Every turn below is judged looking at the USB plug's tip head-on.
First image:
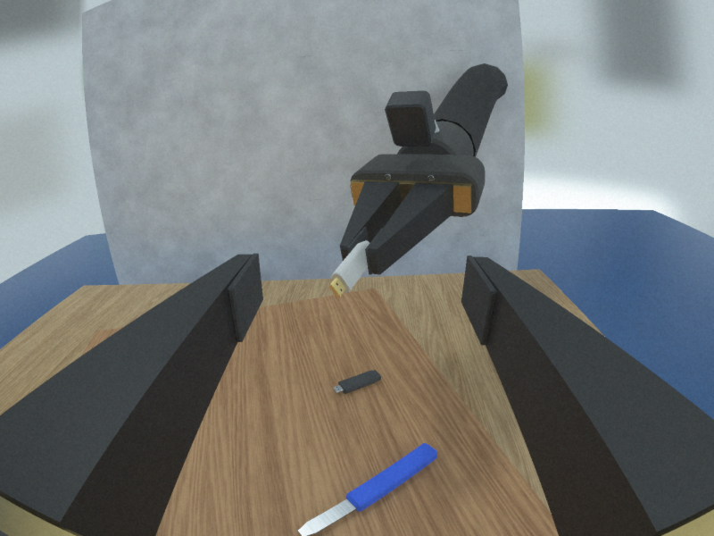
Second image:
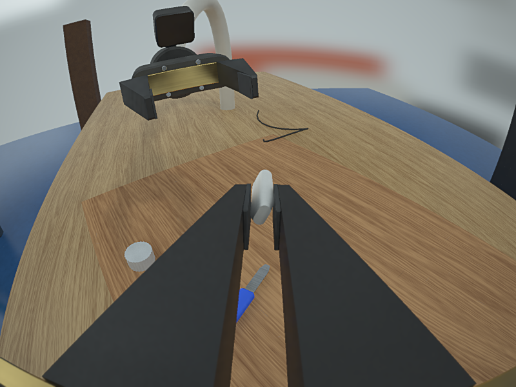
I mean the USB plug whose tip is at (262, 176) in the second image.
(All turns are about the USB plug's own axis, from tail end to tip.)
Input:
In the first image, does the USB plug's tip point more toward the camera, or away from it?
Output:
Toward
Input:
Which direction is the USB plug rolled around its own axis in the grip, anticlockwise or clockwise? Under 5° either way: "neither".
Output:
Anticlockwise
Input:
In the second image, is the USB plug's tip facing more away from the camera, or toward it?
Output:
Away
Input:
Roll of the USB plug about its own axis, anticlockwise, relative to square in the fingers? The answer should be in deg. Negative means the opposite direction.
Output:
27
